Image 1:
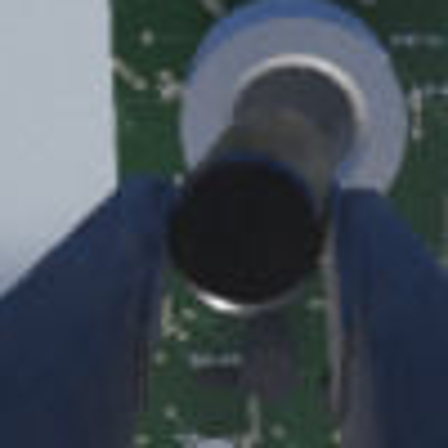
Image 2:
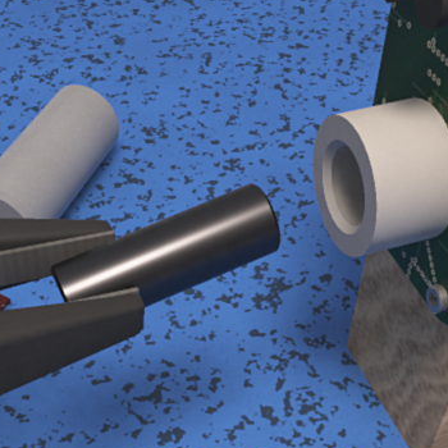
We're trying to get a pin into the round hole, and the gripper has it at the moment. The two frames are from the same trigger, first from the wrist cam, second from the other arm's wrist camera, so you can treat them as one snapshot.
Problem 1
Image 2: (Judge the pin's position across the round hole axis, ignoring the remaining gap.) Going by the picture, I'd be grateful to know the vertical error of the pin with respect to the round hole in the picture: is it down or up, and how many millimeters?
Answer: Down, 2 mm

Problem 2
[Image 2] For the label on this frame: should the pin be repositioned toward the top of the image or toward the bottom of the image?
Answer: Top

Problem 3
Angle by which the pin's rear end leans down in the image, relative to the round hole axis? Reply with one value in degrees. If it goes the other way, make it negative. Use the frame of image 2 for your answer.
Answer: 9

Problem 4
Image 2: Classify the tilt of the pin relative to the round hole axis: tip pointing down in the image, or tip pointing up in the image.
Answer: Up

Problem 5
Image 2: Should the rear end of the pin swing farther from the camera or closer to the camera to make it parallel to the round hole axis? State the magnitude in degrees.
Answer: 2° closer

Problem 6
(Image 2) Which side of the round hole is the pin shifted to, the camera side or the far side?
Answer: The camera side, 2 mm.

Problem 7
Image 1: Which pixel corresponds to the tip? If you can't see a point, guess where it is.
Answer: [273, 167]

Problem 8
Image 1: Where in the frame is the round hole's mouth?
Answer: [294, 128]

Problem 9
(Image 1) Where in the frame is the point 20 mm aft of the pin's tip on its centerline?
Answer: [261, 196]

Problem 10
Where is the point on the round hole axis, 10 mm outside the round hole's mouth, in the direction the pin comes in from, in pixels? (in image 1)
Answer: [297, 151]

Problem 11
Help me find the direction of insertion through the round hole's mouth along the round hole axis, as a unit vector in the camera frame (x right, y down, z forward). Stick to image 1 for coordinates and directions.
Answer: [-0.01, -0.32, 0.95]

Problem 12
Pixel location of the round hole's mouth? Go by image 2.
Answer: [342, 187]

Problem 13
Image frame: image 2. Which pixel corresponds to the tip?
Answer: [265, 216]

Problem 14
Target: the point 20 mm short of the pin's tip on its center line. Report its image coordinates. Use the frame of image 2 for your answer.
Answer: [166, 258]

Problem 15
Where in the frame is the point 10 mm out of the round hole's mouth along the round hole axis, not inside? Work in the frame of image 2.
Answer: [293, 199]

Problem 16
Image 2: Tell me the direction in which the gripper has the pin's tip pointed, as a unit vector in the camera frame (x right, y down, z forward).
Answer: [0.91, -0.41, 0.12]

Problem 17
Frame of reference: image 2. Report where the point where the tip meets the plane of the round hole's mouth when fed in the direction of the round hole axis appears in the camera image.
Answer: [348, 197]

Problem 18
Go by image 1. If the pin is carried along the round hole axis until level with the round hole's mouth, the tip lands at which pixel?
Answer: [270, 128]
